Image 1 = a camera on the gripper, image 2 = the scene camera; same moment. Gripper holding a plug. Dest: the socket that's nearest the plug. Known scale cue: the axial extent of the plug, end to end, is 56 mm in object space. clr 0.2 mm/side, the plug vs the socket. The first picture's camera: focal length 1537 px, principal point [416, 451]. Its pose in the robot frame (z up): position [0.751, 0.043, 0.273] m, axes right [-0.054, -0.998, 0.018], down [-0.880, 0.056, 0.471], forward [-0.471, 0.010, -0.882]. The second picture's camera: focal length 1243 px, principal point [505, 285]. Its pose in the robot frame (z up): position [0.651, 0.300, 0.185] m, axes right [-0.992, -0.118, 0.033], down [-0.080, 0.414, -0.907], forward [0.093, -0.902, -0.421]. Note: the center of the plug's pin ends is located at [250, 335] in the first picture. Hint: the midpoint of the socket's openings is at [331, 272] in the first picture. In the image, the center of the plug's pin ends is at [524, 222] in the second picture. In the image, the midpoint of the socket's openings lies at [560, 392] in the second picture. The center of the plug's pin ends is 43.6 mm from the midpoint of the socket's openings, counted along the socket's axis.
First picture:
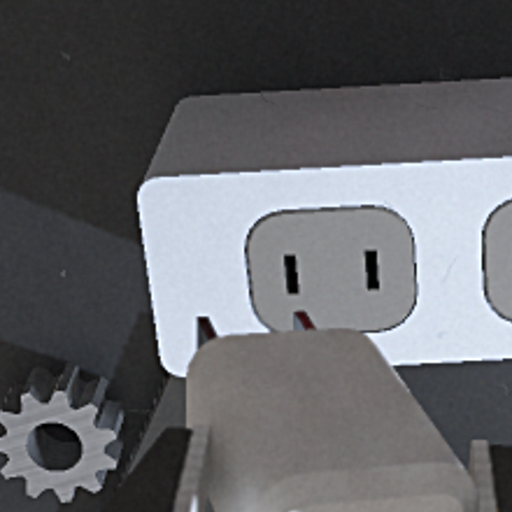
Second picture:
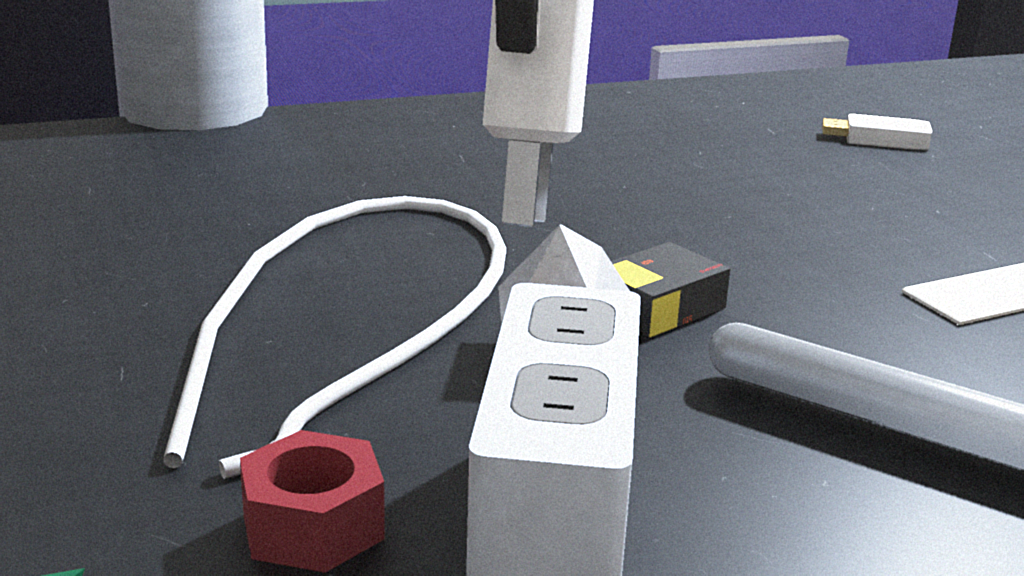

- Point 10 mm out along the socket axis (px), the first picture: [329, 296]
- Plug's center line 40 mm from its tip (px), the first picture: [329, 479]
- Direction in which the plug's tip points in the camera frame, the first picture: [-0.30, -0.45, 0.84]
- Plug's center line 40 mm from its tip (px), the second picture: [542, 23]
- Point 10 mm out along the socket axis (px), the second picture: [563, 352]
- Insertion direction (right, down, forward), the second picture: [-0.03, 0.91, 0.42]
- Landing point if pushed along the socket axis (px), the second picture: [516, 407]
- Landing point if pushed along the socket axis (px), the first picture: [272, 221]

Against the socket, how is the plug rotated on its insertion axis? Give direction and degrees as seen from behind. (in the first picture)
Clockwise 7°

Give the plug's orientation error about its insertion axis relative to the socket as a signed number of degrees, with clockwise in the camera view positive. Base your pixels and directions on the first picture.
7°

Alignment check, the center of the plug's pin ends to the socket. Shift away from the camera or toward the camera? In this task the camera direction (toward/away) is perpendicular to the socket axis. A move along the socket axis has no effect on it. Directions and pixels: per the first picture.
Away

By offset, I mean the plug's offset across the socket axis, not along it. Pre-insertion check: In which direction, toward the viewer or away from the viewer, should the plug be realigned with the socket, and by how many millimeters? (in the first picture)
Away from the viewer, 7.0 mm

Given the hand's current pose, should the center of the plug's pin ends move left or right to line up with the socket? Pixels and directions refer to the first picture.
Right

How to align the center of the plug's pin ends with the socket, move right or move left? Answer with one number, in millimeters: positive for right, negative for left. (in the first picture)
10.2

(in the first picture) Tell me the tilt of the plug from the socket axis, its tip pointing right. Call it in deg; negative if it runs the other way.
-16

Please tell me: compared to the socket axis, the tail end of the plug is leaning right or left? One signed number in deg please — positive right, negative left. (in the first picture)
16
